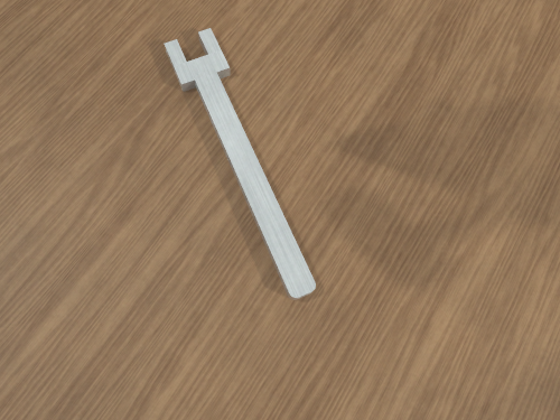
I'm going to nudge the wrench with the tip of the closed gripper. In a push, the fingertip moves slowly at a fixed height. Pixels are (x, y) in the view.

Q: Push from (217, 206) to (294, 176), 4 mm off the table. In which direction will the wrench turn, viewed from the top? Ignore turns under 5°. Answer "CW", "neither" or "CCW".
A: CCW
